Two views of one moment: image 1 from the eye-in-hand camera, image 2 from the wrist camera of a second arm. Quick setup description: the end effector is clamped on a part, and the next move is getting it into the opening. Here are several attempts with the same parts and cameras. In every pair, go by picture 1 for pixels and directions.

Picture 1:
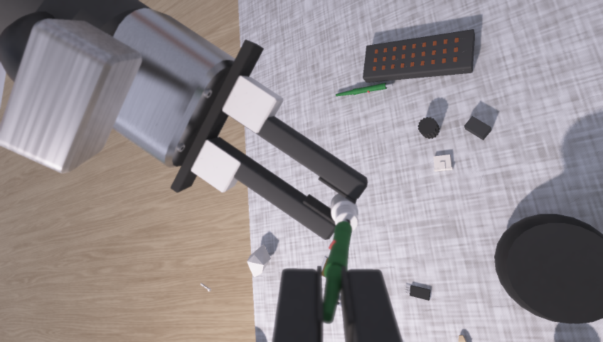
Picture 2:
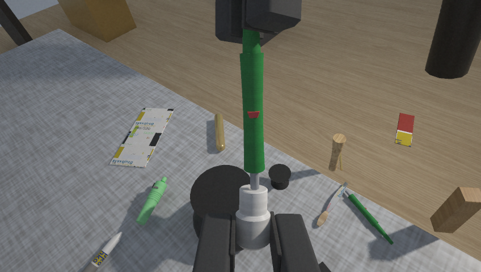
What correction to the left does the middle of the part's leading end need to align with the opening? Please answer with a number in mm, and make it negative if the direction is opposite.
-1.1
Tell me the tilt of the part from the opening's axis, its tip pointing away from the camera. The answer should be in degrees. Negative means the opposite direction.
10
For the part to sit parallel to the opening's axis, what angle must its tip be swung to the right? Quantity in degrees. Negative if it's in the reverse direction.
-7
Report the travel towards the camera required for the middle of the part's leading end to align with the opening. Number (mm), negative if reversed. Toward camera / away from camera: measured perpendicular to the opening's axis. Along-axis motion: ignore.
-0.4

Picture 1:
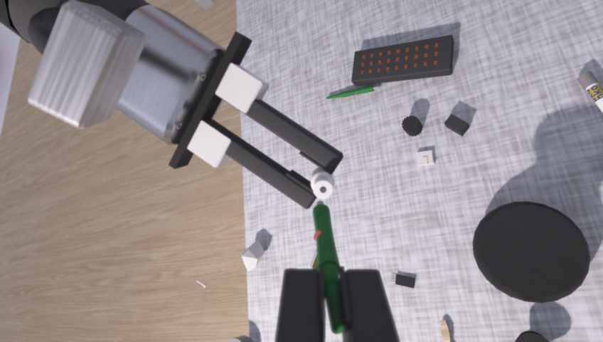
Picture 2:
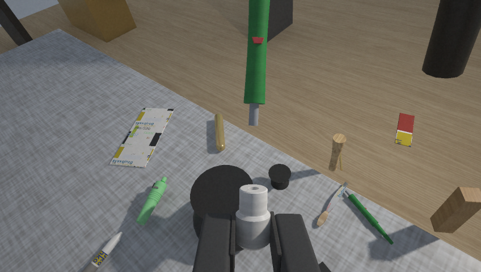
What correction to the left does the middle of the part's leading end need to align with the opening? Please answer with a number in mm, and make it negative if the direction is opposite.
-2.2
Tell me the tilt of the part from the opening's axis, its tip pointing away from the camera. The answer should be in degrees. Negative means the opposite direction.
-4
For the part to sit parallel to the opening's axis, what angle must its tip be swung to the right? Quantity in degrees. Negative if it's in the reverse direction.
2
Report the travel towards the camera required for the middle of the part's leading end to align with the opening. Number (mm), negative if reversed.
-2.5

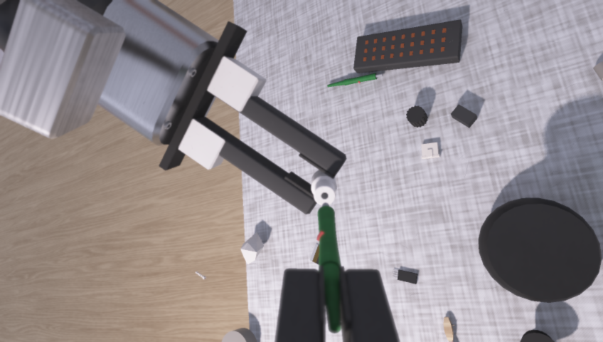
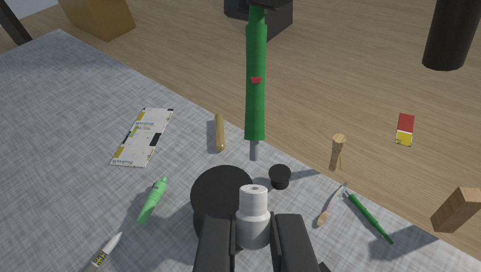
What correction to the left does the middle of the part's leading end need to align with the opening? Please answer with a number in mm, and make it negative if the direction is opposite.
0.0
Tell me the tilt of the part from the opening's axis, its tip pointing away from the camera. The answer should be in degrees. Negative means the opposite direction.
0
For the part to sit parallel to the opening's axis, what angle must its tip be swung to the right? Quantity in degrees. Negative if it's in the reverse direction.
0
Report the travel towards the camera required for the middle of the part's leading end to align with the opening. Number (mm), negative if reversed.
0.0

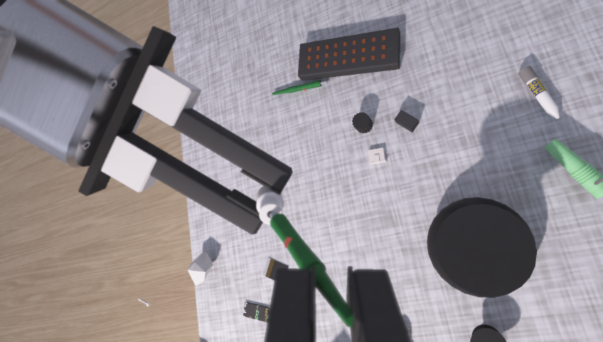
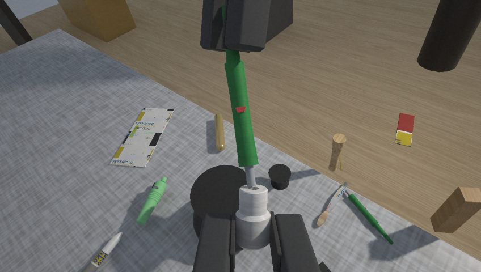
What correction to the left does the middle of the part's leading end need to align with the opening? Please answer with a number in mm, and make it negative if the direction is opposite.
1.1
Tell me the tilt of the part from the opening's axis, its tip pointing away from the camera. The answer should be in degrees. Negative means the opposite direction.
1
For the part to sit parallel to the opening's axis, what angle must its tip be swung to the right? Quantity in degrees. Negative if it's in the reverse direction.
14
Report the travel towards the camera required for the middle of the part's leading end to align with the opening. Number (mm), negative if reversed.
-0.1

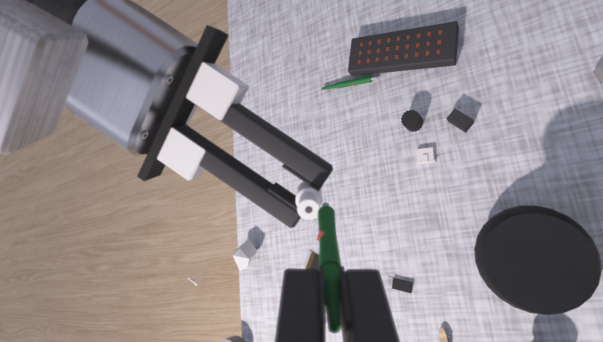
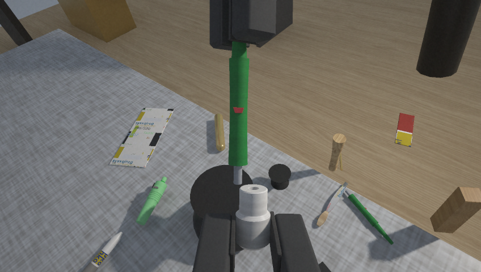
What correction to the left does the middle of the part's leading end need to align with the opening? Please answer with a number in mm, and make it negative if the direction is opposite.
8.6
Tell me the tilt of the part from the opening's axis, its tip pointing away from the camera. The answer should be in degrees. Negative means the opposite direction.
0
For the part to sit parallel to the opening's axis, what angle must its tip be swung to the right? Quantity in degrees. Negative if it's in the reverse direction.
0
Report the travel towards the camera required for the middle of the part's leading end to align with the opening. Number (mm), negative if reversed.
-2.3

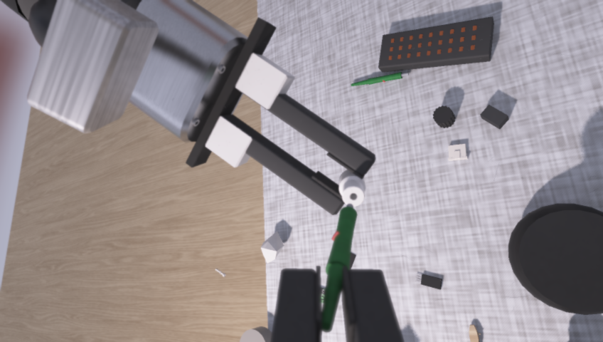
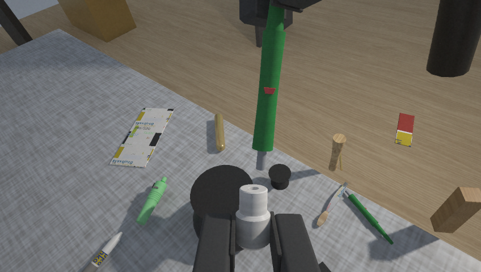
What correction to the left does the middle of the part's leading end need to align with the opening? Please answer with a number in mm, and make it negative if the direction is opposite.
-2.4
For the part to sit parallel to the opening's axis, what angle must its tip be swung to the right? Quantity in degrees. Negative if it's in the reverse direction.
-7
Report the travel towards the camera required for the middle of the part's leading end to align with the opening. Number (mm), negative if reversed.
1.3
